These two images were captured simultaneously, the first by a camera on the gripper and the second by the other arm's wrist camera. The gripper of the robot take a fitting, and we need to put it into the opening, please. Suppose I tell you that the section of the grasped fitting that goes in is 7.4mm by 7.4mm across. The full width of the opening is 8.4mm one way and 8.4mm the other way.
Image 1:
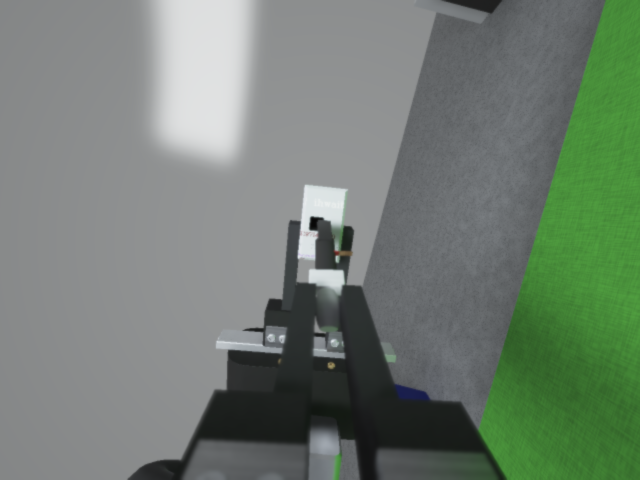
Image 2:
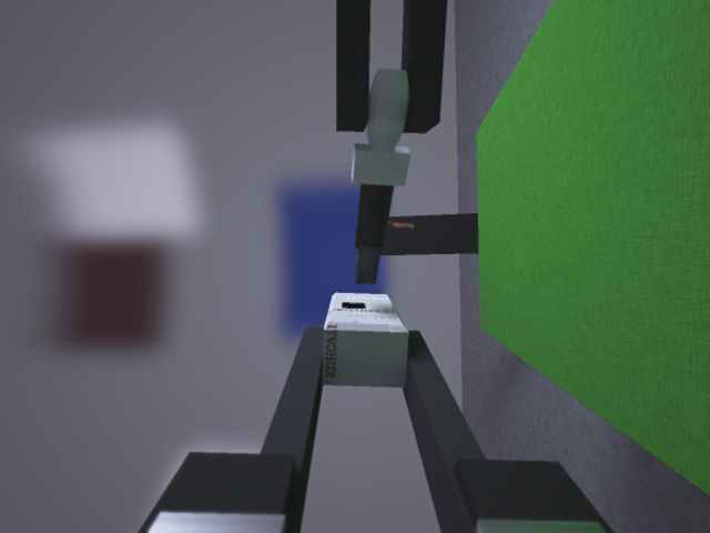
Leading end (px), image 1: (324, 225)
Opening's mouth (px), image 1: (316, 224)
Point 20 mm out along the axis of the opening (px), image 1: (317, 228)
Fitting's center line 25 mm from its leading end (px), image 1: (325, 255)
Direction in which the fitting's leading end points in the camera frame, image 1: [-0.02, -0.65, 0.76]
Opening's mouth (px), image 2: (353, 305)
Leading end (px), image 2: (365, 277)
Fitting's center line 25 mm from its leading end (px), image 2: (372, 218)
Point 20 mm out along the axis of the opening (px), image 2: (355, 252)
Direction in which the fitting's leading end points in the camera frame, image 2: [-0.08, 0.79, 0.60]
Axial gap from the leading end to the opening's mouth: 10.5 mm
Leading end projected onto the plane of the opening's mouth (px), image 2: (363, 305)
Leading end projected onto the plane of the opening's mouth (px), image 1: (323, 222)
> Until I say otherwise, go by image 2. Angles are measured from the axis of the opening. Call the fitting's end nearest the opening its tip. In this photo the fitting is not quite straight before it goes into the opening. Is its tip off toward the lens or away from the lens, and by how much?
Away from the lens, 30°
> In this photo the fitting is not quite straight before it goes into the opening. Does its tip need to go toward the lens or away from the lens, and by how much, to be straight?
Toward the lens, 30°
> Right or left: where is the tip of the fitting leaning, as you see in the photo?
left
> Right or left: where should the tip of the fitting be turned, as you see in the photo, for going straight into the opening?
right
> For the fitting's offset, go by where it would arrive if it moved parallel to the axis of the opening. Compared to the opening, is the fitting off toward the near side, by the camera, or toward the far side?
Toward the far side, 1.3 mm.
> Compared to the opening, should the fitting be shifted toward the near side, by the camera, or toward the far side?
Toward the near side, 1.3 mm.
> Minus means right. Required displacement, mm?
3.9 mm
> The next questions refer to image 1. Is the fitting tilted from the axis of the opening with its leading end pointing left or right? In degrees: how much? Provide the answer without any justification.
1 degree right
